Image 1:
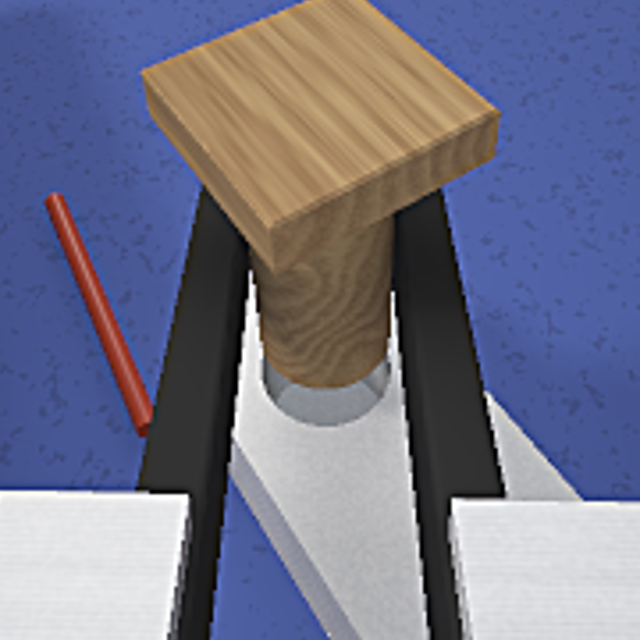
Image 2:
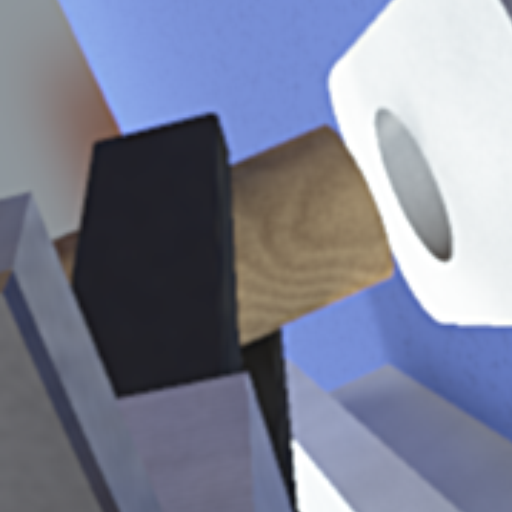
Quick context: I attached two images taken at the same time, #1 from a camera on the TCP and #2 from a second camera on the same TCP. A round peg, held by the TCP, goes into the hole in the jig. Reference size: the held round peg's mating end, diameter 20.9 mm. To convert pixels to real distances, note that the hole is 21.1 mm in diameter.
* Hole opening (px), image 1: x=325, y=367
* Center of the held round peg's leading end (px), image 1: x=324, y=331
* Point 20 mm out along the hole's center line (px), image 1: x=322, y=293
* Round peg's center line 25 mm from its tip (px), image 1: x=320, y=230
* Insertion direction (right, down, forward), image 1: [0.05, 0.73, 0.68]
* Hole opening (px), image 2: x=412, y=186
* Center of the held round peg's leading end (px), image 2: x=355, y=201
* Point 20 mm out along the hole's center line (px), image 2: x=267, y=251
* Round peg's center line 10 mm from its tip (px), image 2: x=283, y=233
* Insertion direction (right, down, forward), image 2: [0.92, -0.38, 0.08]
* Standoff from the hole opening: 7 mm
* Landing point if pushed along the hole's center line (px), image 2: x=405, y=178
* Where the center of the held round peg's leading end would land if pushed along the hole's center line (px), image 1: x=325, y=356

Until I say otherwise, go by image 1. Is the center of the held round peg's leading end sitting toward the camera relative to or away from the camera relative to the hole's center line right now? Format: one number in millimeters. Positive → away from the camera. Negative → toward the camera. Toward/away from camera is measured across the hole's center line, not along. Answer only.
+2

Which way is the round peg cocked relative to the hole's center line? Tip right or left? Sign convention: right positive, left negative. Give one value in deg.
0

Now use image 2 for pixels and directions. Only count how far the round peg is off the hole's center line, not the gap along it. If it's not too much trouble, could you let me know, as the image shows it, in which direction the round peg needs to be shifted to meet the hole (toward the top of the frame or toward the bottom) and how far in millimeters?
Toward the bottom of the frame, 1 mm
